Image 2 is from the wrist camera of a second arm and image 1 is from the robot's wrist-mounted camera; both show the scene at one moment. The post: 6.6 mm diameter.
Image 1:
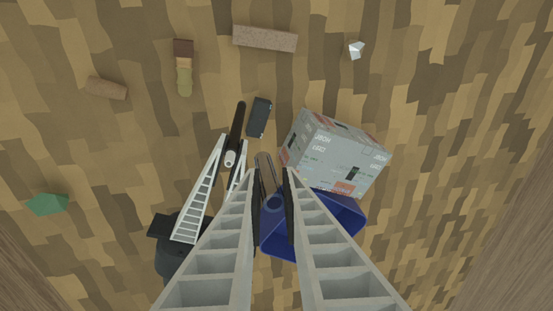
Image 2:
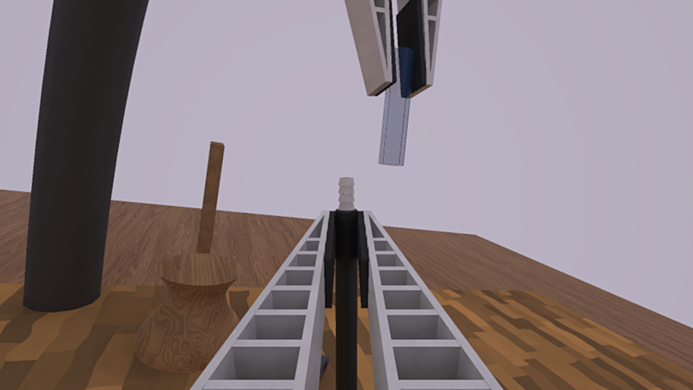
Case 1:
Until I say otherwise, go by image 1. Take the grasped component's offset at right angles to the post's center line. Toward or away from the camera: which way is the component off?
Toward the camera

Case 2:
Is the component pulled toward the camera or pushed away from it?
pulled

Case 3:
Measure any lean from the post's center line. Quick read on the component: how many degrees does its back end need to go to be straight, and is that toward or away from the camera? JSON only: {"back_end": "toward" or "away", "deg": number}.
{"back_end": "away", "deg": 4.1}

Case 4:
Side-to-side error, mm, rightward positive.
21 mm

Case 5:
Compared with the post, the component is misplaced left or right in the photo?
Right
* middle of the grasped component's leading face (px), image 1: [262, 159]
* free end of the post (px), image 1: [228, 163]
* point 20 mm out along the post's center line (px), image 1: [224, 181]
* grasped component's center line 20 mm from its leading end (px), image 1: [266, 174]
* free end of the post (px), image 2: [346, 177]
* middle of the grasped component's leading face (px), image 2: [390, 164]
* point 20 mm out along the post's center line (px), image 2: [346, 125]
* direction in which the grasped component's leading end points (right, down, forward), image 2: [-0.10, 0.99, 0.04]
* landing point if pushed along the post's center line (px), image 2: [390, 175]
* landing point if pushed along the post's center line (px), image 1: [262, 155]
